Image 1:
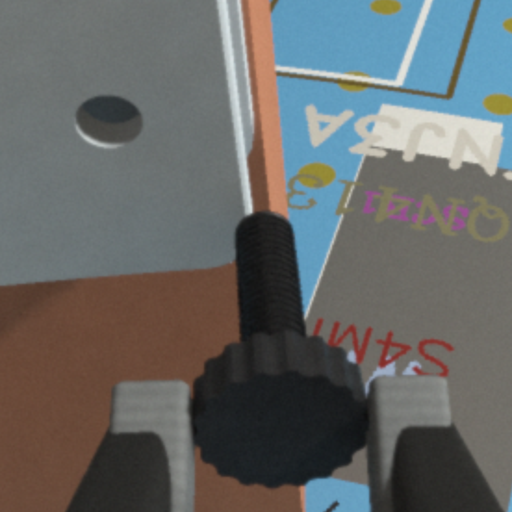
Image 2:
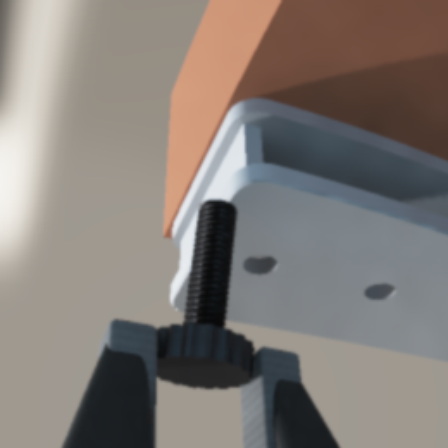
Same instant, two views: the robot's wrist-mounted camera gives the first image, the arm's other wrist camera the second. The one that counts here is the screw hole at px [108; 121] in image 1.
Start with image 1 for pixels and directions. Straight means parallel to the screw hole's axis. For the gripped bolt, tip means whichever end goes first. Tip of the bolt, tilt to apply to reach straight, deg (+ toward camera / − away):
8°
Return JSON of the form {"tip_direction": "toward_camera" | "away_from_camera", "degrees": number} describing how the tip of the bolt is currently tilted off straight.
{"tip_direction": "away_from_camera", "degrees": 8}
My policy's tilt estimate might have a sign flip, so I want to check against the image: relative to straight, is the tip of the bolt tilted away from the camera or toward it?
The tip is tilted away from the camera.
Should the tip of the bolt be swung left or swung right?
It should be swung right.
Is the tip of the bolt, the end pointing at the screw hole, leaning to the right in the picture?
No
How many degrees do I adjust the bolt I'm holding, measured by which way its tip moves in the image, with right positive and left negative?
2°
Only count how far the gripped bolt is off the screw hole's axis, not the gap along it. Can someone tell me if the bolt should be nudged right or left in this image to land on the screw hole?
It should be nudged left.
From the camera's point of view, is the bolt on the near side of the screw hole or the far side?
The far side.
